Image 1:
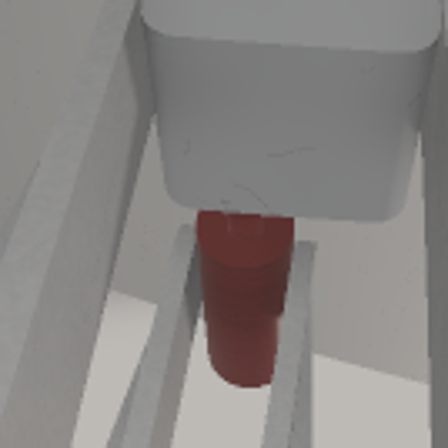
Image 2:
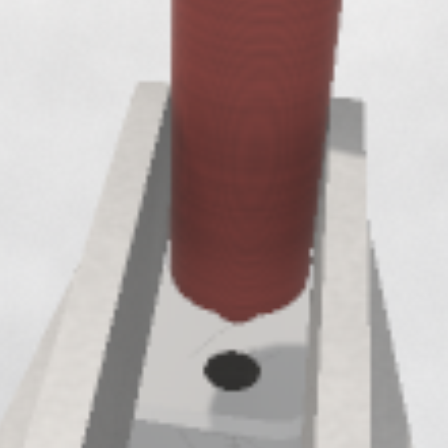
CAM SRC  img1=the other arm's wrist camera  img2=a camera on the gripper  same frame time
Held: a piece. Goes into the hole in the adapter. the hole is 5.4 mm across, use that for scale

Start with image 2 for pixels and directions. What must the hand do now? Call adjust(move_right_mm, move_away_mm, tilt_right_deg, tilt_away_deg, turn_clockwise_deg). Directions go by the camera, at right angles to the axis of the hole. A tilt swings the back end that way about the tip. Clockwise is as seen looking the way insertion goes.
adjust(-0.1, 0.1, 0, 0, 0)
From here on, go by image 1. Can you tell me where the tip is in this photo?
[244, 205]
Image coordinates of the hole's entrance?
[243, 166]
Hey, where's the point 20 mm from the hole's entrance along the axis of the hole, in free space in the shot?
[246, 247]
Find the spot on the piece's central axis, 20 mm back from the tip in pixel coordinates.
[247, 277]
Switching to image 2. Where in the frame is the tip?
[237, 307]
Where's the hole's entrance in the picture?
[232, 370]
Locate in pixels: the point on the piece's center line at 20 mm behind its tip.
[248, 136]
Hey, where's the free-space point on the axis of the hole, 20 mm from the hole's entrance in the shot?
[242, 216]
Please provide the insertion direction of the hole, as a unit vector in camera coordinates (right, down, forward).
[-0.05, 0.84, 0.53]
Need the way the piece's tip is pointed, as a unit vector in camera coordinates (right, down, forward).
[-0.05, 0.84, 0.53]
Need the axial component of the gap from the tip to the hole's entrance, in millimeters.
9
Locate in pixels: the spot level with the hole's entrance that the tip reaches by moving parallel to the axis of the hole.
[232, 371]
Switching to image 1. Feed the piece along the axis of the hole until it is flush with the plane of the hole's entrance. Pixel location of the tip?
[243, 166]
